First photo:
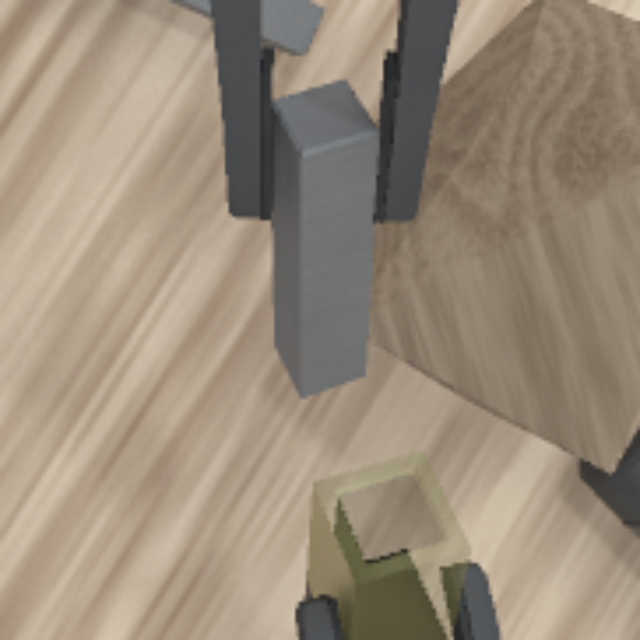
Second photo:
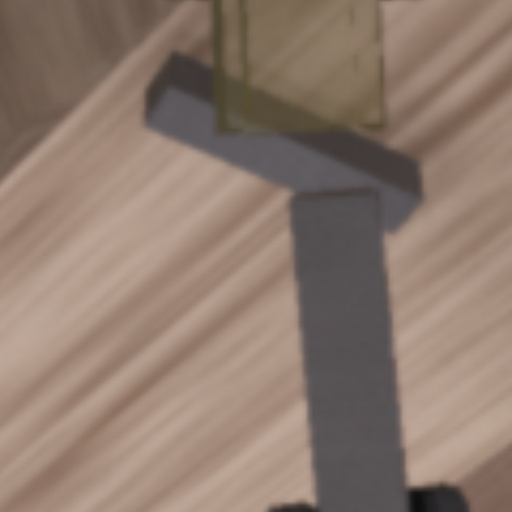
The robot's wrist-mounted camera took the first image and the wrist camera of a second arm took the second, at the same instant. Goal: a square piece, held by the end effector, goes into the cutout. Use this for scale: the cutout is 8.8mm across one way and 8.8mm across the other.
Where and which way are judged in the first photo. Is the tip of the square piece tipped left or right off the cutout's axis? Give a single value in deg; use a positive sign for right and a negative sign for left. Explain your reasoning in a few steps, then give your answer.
Tip at [319, 362]
30 mm back along its center line: [323, 182]
If it were straight, that would be at [333, 169]
The difference has a component of 8.1 px left
At about 10.44 px/mm, that's 8.1 / 10.44 = 0.8 mm
Its back end leans asin(0.8 / 30) = 2° that way, so its tip points right
=> 2
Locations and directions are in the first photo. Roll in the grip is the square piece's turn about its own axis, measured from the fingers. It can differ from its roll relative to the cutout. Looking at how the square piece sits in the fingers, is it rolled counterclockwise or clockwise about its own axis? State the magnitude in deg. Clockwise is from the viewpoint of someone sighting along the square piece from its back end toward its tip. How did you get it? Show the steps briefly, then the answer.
Across its tip, its midline runs from [287, 373] to [351, 351]
Square in the fingers, that would run from [284, 362] to [354, 362]
So it's rolled about 24° counterclockwise
=> counterclockwise, 24 degrees
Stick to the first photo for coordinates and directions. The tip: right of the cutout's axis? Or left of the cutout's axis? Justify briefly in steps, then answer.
Tip at [319, 362], cutout at [391, 514]
Gap along the axis ≈ 6.3 mm
Pushed straight in, it lands at [317, 397]
Its miss has a component of 85.4 px left
Scale that way ≈ 9.06 px/mm
Offset = 85.4 / 9.06 = 9.4 mm
=> left
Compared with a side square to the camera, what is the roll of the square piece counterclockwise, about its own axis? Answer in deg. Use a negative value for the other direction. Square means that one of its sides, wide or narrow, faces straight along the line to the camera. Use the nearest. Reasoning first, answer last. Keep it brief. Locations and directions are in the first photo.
Across its tip, its midline runs from [287, 373] to [351, 351]
Square to the camera, that would run from [284, 362] to [354, 363]
So it's rolled about 24° counterclockwise
=> 24
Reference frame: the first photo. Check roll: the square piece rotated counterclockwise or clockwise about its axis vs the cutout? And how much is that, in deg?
counterclockwise, 3 degrees
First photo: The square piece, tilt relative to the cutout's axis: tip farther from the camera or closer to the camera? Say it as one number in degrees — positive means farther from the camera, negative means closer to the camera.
4
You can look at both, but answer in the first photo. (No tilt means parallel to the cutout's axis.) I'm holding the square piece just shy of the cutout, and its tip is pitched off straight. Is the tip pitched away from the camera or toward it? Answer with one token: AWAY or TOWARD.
AWAY
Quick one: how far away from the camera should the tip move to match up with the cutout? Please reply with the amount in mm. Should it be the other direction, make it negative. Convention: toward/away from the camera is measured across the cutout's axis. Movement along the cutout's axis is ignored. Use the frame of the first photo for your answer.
-14.4
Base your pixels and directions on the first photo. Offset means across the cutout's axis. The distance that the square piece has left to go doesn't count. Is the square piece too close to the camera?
No.
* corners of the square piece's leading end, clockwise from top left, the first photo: [274, 347], [337, 325], [365, 377], [301, 401]
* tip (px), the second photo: [334, 190]
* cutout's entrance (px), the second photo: [302, 128]
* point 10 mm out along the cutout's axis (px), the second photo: [308, 254]
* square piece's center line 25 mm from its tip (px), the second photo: [360, 475]
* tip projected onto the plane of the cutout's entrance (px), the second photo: [331, 120]
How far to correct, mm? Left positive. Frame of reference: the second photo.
2.5 mm
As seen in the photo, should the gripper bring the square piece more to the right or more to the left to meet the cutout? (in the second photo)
It should bring it more to the left.
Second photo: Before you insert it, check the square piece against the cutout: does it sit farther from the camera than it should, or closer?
Farther
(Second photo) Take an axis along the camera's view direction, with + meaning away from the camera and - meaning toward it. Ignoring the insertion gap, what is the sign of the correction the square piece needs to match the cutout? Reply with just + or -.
-
